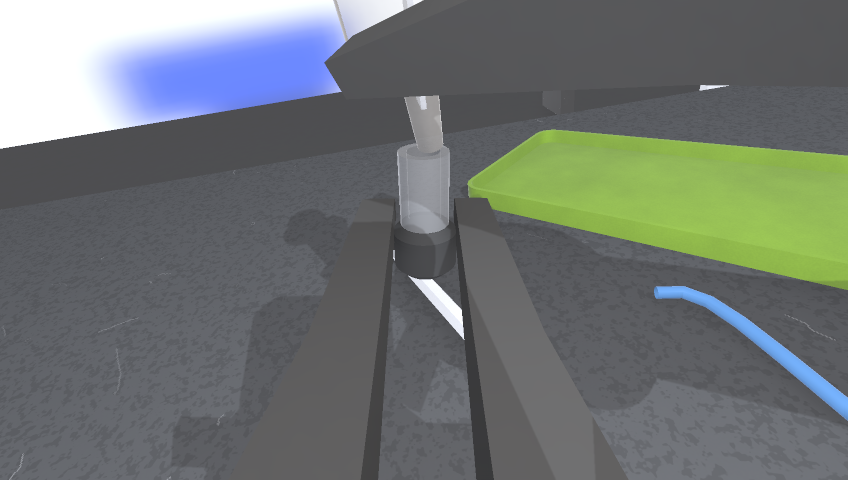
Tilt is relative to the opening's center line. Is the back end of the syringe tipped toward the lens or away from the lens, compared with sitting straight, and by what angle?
Toward the lens, 21°

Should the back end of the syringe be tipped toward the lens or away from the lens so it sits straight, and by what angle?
Away from the lens, 21°

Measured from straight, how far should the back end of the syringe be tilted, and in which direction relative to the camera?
21°, away from the camera

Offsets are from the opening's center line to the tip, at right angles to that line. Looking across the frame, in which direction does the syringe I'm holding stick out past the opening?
To the right.

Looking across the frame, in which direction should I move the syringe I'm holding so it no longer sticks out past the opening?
To the left.

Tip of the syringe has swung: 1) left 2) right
2

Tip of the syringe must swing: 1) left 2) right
1
